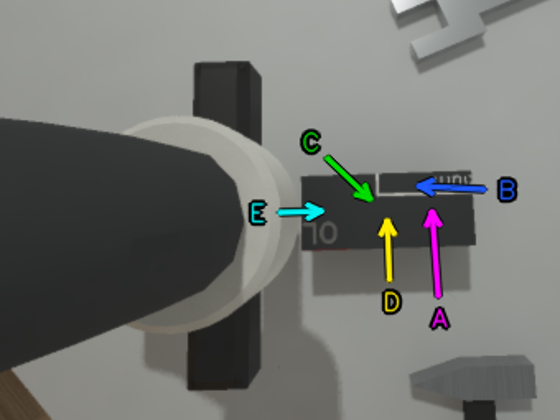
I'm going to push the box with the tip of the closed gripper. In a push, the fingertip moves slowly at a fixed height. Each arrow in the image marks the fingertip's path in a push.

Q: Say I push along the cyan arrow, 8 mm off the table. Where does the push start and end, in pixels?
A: From (280, 212) to (321, 211)

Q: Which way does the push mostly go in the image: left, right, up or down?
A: right

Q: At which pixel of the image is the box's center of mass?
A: (386, 210)

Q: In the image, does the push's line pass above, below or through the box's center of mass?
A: Through it

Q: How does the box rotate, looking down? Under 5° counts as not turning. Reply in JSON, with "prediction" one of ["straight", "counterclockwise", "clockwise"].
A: {"prediction": "straight"}
